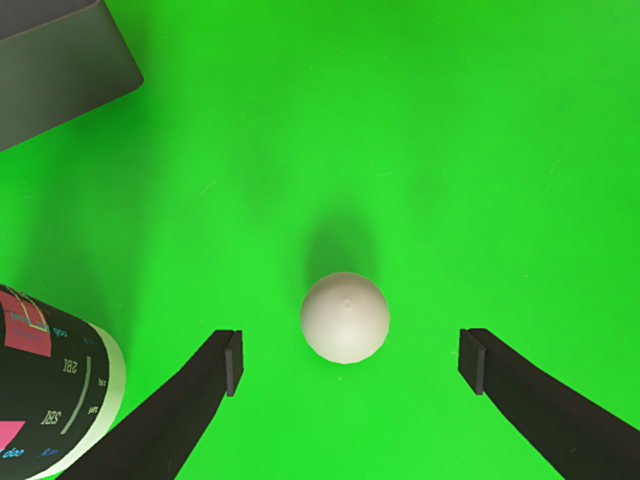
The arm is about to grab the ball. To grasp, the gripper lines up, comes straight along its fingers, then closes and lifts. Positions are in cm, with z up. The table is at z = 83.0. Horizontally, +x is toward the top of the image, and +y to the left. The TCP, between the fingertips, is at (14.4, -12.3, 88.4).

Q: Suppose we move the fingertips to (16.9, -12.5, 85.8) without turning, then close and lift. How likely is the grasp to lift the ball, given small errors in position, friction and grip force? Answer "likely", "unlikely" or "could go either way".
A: likely

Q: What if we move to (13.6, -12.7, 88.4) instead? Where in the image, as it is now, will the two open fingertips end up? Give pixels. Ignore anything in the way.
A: (252, 374) and (473, 373)

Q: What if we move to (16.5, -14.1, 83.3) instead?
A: (302, 326) and (452, 325)
